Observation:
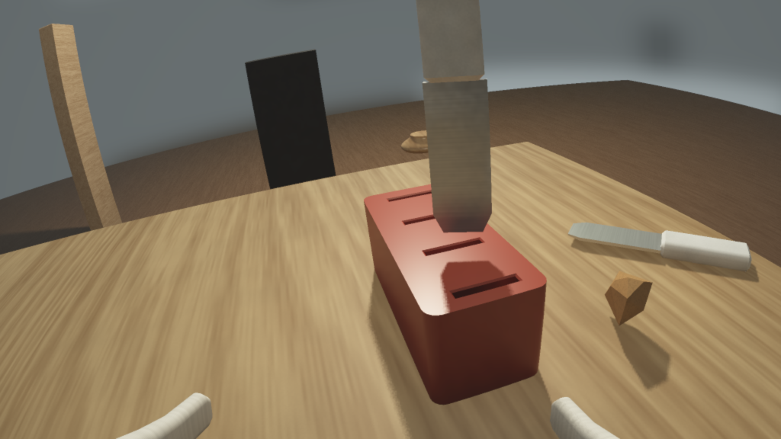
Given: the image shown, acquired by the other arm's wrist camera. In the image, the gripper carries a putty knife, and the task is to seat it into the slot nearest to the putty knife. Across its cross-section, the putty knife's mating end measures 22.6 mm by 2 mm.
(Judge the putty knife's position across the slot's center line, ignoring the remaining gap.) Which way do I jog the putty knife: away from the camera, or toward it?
away
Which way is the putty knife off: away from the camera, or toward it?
toward
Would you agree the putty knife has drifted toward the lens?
Yes
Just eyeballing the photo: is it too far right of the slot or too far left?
It's too far right.
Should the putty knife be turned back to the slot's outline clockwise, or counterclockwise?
counterclockwise
